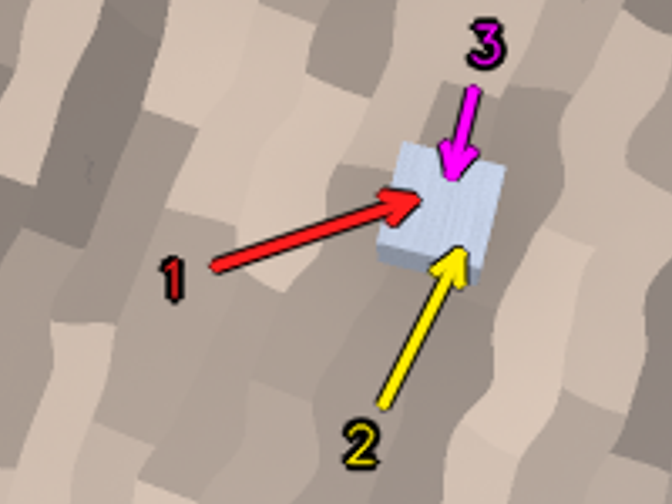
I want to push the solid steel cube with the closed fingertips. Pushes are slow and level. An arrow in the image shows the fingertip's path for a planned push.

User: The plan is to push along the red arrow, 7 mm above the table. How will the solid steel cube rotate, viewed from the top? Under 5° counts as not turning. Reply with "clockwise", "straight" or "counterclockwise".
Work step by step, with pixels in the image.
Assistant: The push goes from [216, 266] to [413, 199].
In the image, it goes mostly right.
The center of mass is at [440, 214]. Projected to the push's height, it's at [440, 219].
The push's line passes above the center of mass.
Pushing right, above the center of mass, turns it clockwise.
Answer: clockwise
